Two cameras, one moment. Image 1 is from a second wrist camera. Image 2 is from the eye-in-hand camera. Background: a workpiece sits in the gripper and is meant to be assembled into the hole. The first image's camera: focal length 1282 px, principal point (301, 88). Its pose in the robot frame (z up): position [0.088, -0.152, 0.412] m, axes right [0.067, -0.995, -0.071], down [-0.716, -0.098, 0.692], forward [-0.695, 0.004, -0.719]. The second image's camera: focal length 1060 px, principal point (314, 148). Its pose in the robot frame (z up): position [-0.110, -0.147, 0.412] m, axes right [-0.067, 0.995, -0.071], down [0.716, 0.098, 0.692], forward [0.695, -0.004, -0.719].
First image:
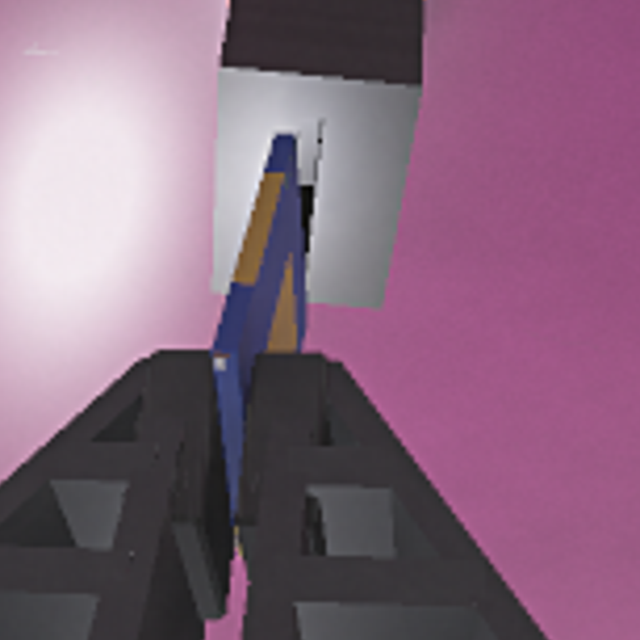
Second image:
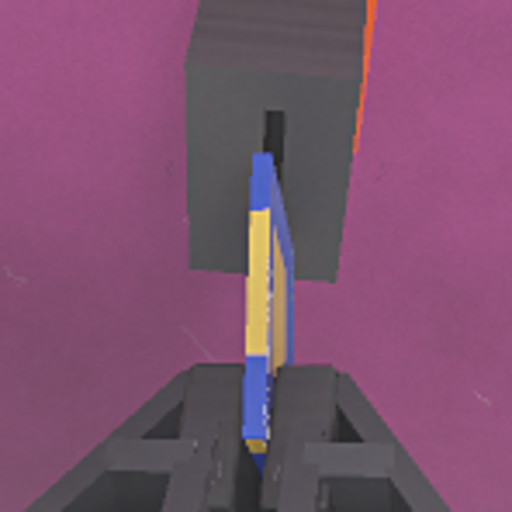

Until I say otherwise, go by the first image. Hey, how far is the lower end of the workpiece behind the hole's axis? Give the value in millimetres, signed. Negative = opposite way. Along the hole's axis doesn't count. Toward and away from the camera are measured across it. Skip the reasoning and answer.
0

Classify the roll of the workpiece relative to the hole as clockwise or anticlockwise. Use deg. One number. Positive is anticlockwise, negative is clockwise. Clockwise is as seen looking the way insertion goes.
8.5

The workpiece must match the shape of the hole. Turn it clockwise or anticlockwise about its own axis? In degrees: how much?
clockwise, 8.5°

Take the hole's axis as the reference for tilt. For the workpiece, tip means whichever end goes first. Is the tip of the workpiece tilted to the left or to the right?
The tip is tilted to the right.

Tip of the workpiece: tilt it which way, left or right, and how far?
4.9° to the left

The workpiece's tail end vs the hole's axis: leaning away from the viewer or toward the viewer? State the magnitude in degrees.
toward, 12.7°

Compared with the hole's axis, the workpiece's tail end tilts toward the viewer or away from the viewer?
toward

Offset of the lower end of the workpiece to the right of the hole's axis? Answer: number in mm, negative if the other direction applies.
-1
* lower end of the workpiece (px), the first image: (292, 228)
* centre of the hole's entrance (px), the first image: (303, 198)
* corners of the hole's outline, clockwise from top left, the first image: (299, 117), (323, 119), (306, 270), (285, 268)
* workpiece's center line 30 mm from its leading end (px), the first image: (240, 442)
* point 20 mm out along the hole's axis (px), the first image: (288, 357)
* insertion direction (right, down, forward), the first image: [0.07, -0.69, 0.72]
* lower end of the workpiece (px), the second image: (274, 206)
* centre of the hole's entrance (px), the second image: (271, 184)
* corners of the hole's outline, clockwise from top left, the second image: (265, 109), (286, 111), (277, 249), (258, 247)
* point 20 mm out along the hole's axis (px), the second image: (253, 315)
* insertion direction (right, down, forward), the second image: [0.07, -0.69, 0.72]
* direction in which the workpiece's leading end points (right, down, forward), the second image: [0.00, -0.84, 0.55]
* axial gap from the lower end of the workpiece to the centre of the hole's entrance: 4 mm
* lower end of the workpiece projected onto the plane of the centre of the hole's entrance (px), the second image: (278, 182)
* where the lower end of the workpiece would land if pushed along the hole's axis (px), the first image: (295, 200)

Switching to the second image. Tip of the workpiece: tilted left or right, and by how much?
Left by 5.7°

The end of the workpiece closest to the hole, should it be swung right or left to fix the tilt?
It should be swung right.
